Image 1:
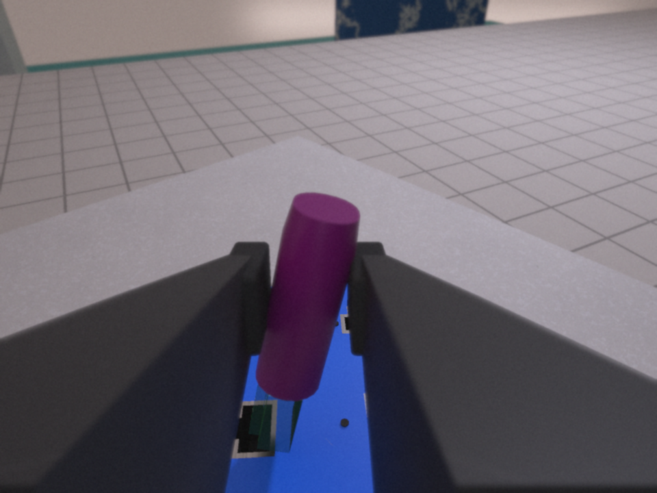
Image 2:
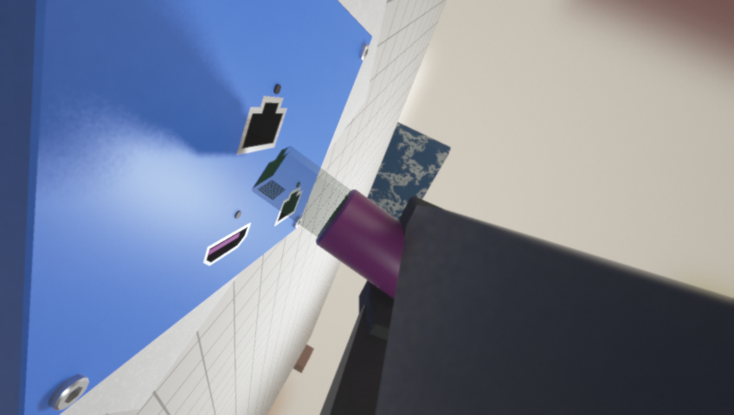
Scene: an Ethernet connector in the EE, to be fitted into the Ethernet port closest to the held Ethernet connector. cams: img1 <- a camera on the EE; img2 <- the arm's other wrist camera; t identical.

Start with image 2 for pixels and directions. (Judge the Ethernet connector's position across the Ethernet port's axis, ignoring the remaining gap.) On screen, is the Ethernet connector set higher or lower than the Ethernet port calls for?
lower

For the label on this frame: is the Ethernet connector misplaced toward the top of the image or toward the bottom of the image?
Bottom

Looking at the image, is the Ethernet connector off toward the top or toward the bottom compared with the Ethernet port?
It's off toward the bottom of the image.

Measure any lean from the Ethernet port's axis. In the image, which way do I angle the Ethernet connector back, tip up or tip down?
Tip down

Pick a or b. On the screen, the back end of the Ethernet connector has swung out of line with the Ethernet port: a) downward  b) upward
a

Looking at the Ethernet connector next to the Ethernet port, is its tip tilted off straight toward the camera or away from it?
Its tip is tilted off toward the camera.

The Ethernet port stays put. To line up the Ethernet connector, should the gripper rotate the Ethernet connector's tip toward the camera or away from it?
Rotate the tip 11.9° away from the camera.

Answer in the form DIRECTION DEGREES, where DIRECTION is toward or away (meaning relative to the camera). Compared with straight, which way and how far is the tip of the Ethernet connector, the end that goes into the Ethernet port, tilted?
toward 11.9

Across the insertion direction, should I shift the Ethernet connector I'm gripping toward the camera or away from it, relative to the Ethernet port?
I should shift it away from the camera.

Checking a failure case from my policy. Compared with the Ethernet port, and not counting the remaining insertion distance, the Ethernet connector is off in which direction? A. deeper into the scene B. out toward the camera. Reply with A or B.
B

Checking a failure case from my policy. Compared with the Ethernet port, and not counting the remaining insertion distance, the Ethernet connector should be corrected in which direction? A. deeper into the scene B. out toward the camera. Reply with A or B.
A
